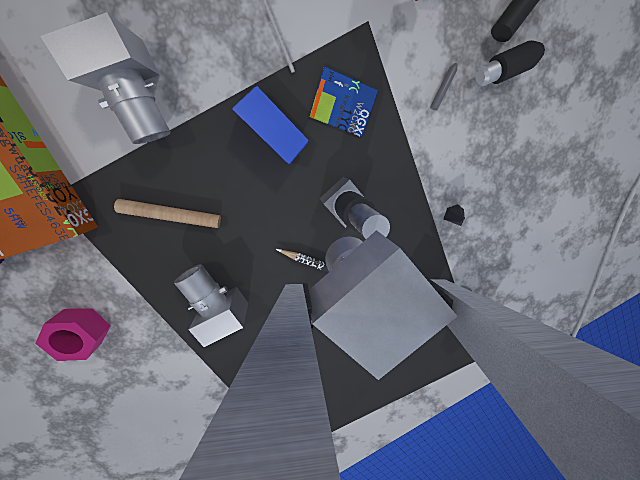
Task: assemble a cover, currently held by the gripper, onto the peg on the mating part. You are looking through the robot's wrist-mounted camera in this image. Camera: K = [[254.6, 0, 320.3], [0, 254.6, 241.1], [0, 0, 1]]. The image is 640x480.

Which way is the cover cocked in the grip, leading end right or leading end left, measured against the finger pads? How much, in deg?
0°

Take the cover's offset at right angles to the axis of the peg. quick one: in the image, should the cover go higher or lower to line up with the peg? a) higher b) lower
a

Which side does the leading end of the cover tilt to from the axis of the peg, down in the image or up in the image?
Down
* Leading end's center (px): (347, 257)
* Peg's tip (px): (376, 228)
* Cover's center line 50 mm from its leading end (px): (379, 306)
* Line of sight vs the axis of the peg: 27°
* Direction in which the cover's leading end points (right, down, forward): [-0.14, -0.31, 0.94]
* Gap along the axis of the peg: 0.0032 m
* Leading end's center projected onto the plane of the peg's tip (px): (345, 255)
